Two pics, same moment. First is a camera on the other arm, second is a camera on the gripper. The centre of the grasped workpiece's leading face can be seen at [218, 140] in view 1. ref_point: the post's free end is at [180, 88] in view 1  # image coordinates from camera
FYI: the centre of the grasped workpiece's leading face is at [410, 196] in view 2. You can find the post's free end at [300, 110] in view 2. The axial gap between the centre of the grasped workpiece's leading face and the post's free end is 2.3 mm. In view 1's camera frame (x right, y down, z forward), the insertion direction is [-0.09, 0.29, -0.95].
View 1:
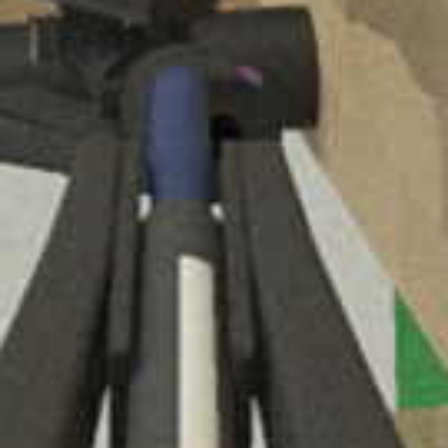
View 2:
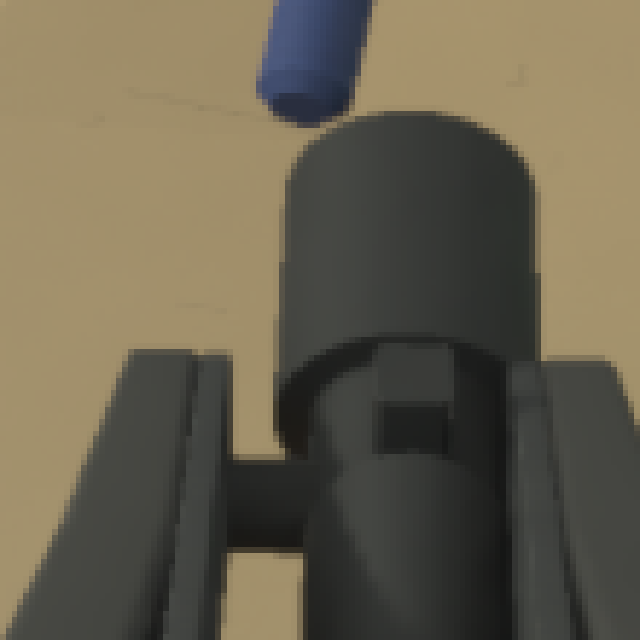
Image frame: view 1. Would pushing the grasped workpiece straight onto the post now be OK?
No. Swing the grasped workpiece's back end 14° to the right and 8° toward the viewer, pivoting on its leading end. Shift the grasped workpiece 4.3 mm to the left and 7.8 mm toward the viewer. Then guide it straight on.
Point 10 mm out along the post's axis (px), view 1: [180, 58]
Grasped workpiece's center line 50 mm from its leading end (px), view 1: [132, 54]
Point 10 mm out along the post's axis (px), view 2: [271, 243]
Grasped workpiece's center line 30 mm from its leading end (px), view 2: [406, 570]
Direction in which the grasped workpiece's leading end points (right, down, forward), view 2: [0.08, -0.67, 0.73]
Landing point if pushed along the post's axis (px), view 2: [416, 165]
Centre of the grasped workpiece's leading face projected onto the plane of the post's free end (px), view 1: [218, 148]
